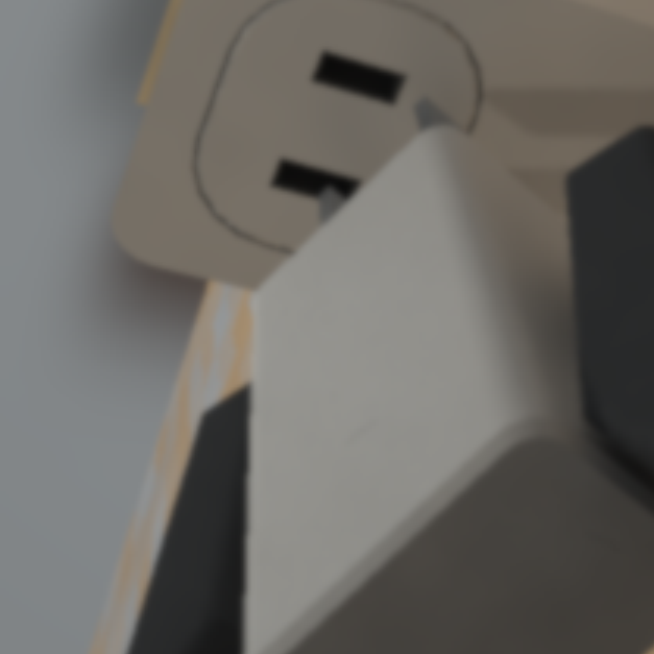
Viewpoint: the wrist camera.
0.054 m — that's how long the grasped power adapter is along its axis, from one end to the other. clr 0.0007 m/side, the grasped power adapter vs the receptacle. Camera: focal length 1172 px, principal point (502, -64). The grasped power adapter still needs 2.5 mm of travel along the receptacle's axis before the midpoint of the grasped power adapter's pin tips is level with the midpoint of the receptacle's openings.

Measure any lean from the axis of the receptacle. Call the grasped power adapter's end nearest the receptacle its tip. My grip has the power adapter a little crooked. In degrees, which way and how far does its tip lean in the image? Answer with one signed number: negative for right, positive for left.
5°

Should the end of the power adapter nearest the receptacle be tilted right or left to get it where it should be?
right

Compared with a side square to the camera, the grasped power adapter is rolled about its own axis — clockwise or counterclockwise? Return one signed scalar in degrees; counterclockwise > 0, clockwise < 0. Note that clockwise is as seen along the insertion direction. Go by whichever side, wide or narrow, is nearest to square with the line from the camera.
34

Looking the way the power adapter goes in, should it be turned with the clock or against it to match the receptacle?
Against it

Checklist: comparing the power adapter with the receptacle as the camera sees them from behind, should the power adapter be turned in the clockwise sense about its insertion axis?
No

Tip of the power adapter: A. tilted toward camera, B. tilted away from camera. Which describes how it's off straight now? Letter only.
B

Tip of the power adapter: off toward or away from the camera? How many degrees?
Away, 8°

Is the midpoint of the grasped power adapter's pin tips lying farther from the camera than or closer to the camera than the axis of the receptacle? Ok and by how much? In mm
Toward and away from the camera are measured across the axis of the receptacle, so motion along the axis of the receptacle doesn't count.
Farther, 1.9 mm

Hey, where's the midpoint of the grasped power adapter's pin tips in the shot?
(394, 164)

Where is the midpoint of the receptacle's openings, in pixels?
(337, 131)

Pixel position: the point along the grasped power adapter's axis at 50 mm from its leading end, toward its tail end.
(481, 581)

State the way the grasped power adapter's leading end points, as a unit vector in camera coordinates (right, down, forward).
[-0.18, -0.28, 0.94]

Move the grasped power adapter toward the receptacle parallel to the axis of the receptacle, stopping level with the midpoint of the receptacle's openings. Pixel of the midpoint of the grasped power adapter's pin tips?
(394, 149)

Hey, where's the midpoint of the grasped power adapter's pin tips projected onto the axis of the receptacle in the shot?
(336, 146)
